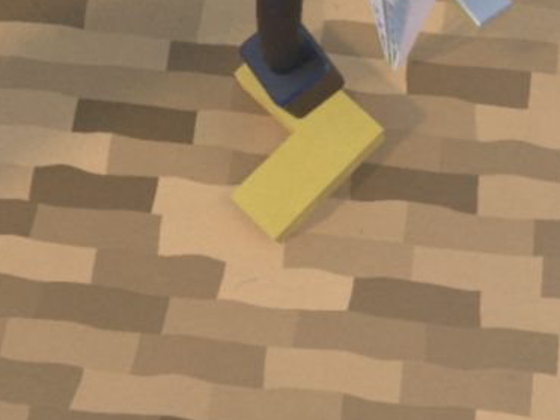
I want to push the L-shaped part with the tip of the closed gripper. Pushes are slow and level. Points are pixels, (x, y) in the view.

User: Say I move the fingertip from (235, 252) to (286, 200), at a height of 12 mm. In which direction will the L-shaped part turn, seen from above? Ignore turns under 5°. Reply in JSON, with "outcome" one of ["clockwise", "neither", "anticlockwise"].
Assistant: {"outcome": "anticlockwise"}
